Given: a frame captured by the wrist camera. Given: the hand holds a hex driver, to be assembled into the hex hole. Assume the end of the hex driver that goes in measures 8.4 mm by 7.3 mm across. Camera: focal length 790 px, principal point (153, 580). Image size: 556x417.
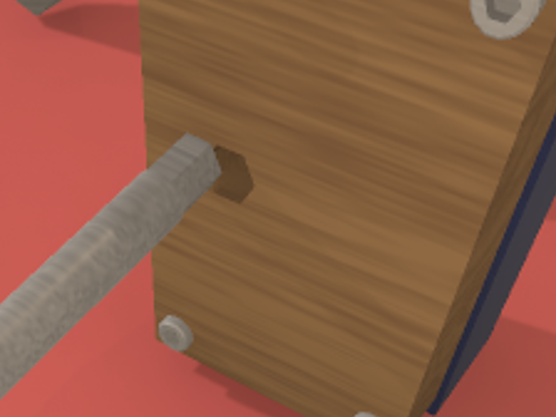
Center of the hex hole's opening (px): (228, 175)
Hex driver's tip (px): (200, 159)
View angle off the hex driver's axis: 48.7 deg
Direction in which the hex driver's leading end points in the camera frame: [0.60, -0.73, 0.32]
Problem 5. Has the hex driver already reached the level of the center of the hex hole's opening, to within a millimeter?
Yes
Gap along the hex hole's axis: 0.2 mm
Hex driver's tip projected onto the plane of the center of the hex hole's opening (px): (201, 158)
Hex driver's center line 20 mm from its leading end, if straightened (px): (118, 238)
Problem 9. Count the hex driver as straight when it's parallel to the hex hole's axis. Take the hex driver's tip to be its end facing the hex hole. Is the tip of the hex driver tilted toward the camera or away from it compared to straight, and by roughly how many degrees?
Toward the camera, 1.6°
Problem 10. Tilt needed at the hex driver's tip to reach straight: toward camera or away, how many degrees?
Away, 1.6°
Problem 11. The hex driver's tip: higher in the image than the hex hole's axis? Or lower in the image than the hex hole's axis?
Higher
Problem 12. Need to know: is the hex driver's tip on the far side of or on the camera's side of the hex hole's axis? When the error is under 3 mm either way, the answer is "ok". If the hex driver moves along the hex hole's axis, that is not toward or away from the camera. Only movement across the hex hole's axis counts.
ok
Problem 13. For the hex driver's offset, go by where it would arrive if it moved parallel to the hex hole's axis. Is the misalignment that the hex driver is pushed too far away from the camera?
Yes
